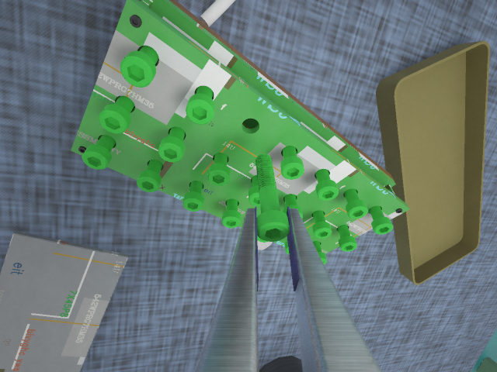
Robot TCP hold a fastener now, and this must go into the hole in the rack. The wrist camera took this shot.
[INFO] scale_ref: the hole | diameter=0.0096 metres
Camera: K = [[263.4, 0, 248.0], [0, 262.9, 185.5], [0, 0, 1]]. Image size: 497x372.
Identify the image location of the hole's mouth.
[250, 126]
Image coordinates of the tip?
[263, 159]
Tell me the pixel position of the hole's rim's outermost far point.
[251, 133]
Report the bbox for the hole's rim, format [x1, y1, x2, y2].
[241, 118, 259, 133]
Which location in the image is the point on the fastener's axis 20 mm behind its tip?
[267, 189]
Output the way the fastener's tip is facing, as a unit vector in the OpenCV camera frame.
[-0.05, -0.71, 0.70]
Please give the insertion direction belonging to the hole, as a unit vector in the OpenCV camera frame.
[0.00, -0.71, 0.70]
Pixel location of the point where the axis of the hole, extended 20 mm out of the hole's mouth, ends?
[250, 149]
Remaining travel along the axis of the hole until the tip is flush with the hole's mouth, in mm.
22.8 mm
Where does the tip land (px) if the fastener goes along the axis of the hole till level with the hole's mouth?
[261, 132]
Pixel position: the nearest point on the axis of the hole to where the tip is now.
[250, 152]
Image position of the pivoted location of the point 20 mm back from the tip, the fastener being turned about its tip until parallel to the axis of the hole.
[265, 189]
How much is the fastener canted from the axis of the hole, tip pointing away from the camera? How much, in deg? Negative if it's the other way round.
0
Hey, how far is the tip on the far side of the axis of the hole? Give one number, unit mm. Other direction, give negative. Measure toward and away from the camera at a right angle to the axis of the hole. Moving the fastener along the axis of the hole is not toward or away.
4.6
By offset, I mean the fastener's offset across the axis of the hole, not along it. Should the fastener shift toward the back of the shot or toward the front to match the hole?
Toward the front
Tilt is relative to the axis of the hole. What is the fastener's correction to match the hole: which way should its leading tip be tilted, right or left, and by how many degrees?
Right, 3 degrees
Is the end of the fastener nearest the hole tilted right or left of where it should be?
left
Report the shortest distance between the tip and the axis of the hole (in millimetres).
7.5
